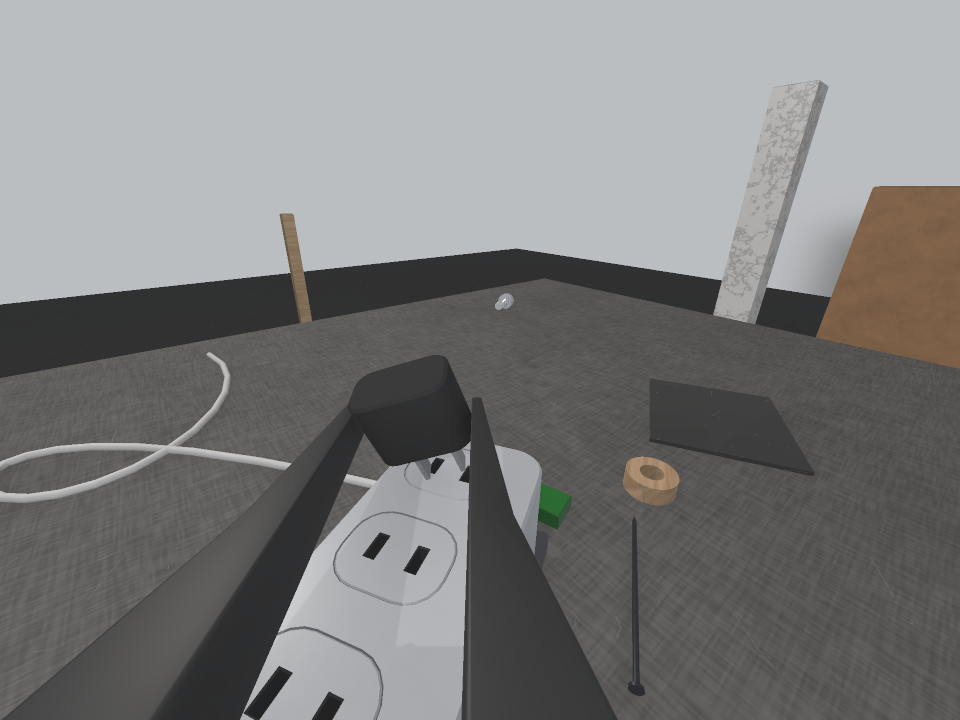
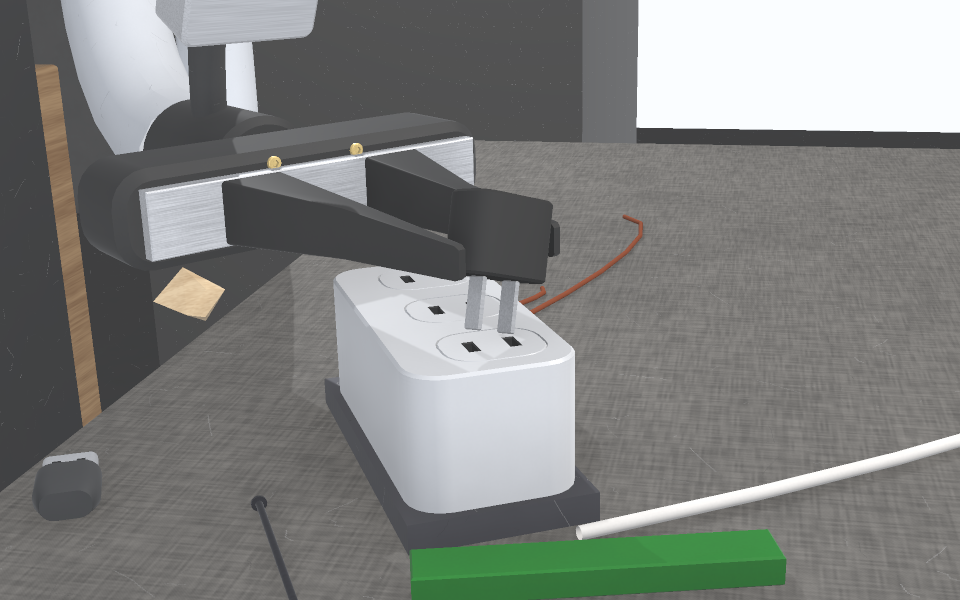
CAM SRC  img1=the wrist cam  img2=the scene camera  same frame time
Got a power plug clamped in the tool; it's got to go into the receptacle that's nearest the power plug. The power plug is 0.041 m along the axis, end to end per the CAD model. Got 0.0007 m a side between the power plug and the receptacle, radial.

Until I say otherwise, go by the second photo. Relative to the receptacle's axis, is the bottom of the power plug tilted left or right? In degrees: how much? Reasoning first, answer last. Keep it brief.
Bottom at [489, 331]
30 mm back along its center line: [499, 231]
If it were straight, that would be at [487, 233]
The difference has a component of 12.7 px right
At about 3.41 px/mm, that's 12.7 / 3.41 = 3.7 mm
Its tail end leans asin(3.7 / 30) = 7° that way, so its bottom points left
Answer: left, 7 deg
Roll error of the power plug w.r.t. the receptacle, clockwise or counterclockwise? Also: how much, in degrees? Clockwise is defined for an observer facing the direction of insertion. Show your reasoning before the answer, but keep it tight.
Across its bottom, its midline runs from [470, 329] to [507, 333]
Matched to the receptacle, that would run from [466, 329] to [511, 334]
So it's rolled about 21° counterclockwise
Answer: counterclockwise, 21 deg
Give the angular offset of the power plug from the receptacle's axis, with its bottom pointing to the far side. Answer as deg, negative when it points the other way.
-20
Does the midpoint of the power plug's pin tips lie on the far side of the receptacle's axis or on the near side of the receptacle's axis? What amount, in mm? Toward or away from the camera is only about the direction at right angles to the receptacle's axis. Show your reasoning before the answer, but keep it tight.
The second photo: bottom at [489, 331], receptacle at [491, 344]
The first photo: bottom at [446, 468], receptacle at [451, 469]
Let g be the gap along the axis, d the offset away from the second photo's camera, and s the offset to the right in the second photo
s ≈ -0.5 mm
In the second photo it looks 3.7 mm out along the axis: 0.94 g + 0.34 d = 3.7
In the first photo it looks 0.4 mm out along the axis: 0.77 g - 0.46 d + 0.43 s = 0.4
Solving: g = 2.8 mm, d = 3.3 mm
Answer: far side, 3.3 mm
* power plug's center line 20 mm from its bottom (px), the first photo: [424, 429]
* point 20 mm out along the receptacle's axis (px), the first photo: [450, 421]
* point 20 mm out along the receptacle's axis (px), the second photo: [490, 279]
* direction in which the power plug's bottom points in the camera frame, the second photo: [-0.10, 0.99, -0.04]
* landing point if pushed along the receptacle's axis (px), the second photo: [489, 340]
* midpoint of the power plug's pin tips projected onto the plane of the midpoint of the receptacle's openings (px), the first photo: [446, 475]
